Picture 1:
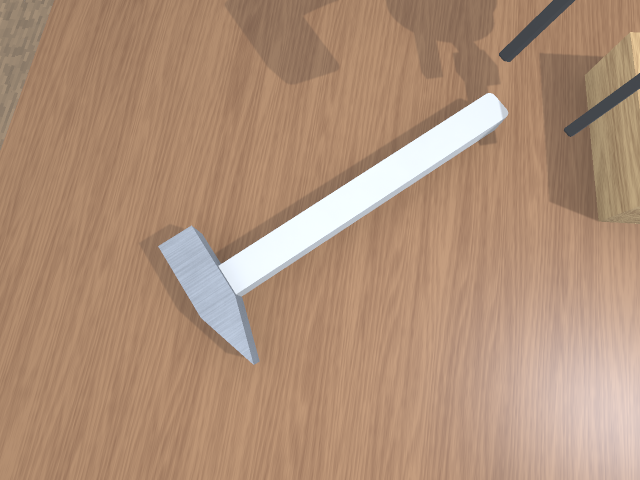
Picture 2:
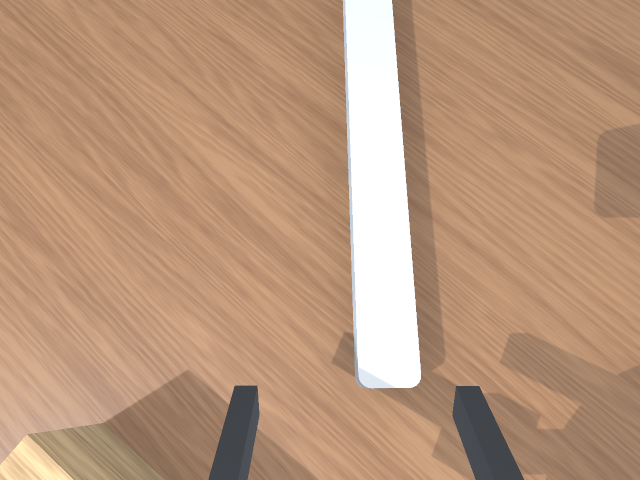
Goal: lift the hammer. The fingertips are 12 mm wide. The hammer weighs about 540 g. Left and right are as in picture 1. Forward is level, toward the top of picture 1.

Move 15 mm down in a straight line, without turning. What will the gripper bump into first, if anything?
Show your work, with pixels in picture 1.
Path of the gripper's tip: [534, 95] to [523, 106]
Height above the table: 47 mm to 32 mm
Nothing is in the way.
Answer: Nothing
